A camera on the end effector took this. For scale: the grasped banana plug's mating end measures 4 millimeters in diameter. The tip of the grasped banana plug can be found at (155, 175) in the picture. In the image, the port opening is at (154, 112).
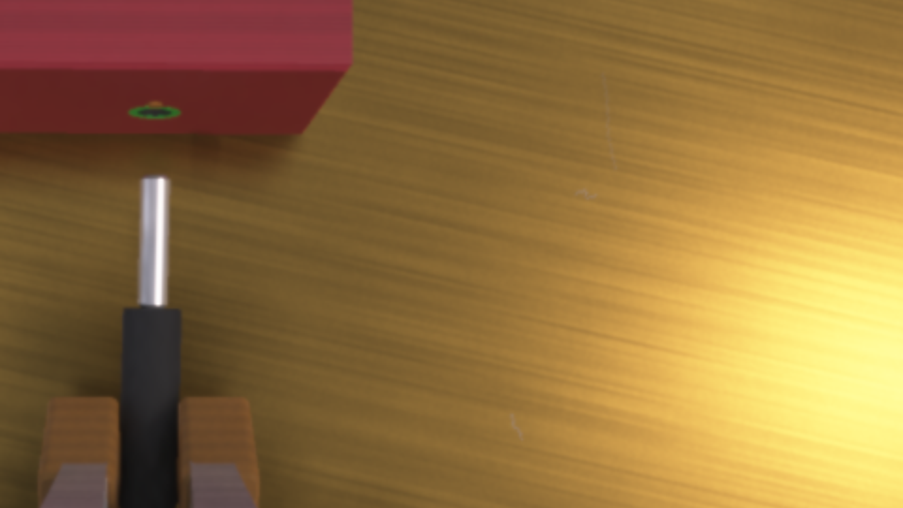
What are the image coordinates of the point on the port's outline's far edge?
(154, 116)
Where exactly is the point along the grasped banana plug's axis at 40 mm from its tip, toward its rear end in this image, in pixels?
(148, 471)
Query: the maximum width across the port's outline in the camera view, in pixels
34 px
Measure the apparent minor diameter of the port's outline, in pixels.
8 px
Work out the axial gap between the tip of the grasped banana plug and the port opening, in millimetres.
9 mm
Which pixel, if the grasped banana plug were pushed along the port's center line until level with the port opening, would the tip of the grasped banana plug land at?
(155, 109)
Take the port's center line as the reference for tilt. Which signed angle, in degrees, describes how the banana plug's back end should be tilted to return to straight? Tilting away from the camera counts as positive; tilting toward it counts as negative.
-3°
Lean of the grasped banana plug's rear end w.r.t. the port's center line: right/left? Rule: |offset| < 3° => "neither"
neither
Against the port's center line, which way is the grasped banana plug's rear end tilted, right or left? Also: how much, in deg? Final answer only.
left, 1°
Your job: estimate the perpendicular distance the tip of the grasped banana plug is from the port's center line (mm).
2 mm
